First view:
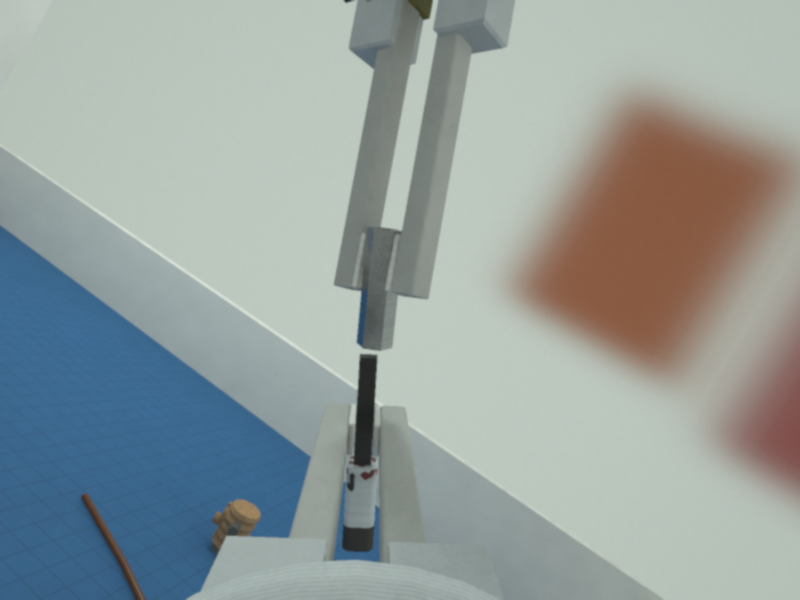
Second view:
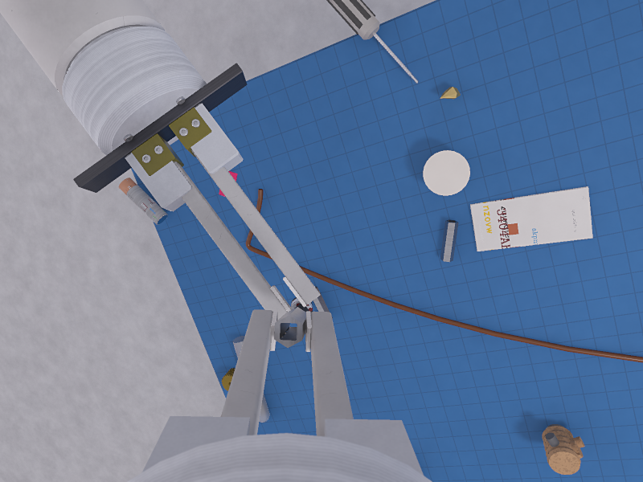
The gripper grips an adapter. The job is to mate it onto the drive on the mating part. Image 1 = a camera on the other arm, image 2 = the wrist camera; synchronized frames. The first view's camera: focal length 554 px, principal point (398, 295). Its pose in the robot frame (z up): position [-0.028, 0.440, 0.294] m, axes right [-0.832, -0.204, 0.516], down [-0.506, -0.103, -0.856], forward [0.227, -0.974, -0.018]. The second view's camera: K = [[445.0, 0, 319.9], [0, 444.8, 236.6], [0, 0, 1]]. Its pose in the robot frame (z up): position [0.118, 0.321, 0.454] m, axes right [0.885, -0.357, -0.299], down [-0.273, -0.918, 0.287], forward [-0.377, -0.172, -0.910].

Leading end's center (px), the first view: (374, 345)
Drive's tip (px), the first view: (368, 356)
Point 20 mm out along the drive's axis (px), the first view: (371, 300)
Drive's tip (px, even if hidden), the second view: (301, 318)
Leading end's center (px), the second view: (297, 320)
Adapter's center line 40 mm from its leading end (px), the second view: (288, 331)
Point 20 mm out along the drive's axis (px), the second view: (301, 324)
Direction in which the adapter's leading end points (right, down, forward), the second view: [0.03, 0.07, 1.00]
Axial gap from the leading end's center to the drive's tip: 4.0 mm
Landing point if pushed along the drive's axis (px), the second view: (297, 318)
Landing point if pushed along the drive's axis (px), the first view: (373, 357)
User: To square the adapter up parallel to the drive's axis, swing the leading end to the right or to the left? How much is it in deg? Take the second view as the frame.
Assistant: Left, 4°
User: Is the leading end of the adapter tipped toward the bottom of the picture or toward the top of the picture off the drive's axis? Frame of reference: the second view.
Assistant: Down
